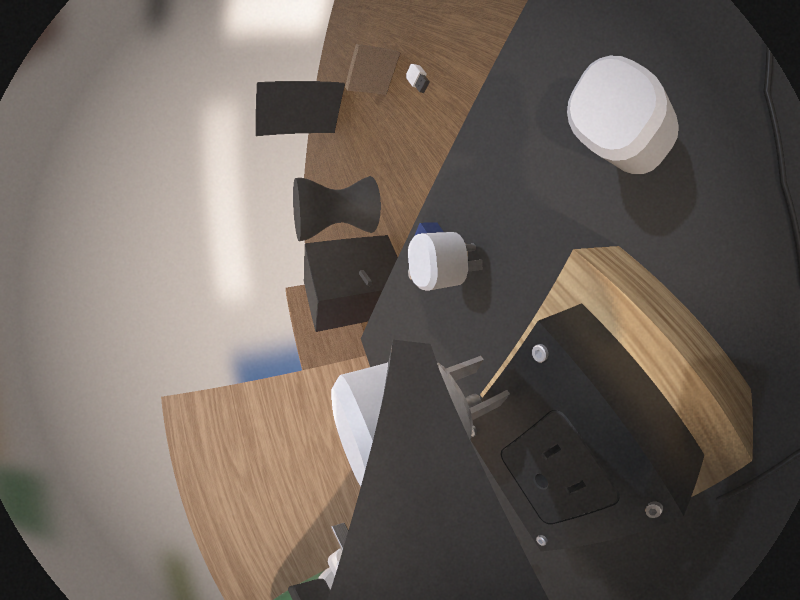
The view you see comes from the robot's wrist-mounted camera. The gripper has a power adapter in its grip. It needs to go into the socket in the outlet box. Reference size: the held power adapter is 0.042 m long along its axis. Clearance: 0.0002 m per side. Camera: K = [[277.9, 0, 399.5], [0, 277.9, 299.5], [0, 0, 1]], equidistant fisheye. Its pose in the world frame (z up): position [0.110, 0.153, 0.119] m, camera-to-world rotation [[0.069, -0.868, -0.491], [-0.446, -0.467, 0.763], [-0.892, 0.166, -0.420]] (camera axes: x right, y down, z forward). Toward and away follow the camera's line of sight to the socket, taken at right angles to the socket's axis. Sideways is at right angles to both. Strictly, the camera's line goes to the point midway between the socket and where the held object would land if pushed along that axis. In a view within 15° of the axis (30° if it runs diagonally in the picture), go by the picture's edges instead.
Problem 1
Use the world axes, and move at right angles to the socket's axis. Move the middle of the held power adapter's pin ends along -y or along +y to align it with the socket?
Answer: -y
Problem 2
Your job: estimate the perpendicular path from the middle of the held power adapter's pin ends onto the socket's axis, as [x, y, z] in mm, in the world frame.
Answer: [-7.5, -32.0, 0.0]
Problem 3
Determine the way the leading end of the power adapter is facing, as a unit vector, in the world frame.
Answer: [0.00, 0.00, -1.00]
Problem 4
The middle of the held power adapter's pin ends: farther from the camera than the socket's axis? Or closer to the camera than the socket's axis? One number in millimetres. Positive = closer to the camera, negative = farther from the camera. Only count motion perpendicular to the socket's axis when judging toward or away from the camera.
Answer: -2.0
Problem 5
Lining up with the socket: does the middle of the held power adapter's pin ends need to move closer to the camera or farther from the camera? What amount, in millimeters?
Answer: closer, 2.0 mm
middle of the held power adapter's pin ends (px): (485, 390)
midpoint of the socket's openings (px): (552, 476)
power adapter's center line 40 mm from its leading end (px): (354, 440)
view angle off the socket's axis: 52°
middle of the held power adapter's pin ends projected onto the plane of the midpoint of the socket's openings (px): (491, 387)
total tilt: 0°
